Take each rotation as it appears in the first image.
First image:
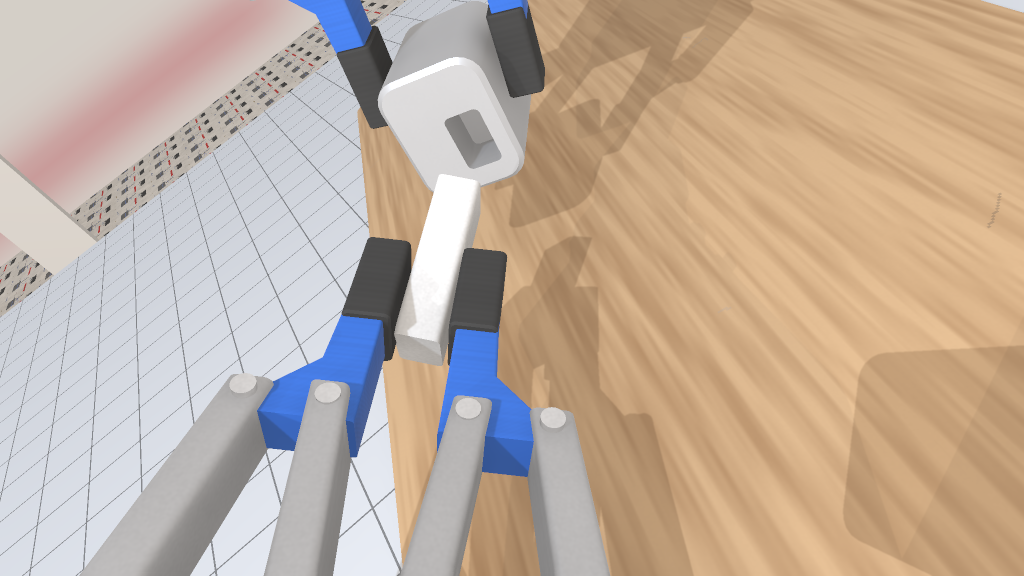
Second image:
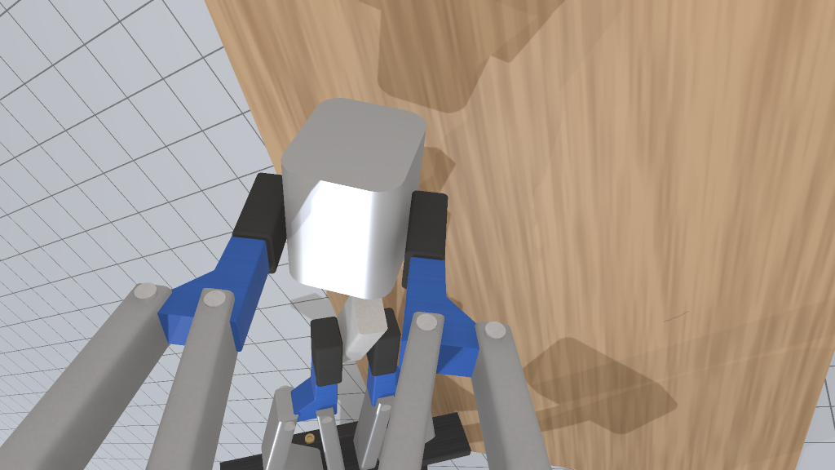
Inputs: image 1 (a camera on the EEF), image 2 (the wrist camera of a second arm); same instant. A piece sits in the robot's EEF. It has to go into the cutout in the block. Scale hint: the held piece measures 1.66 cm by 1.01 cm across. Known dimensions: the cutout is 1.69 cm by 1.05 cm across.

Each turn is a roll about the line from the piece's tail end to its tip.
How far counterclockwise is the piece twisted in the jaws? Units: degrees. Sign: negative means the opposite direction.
0

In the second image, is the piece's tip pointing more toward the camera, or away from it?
toward
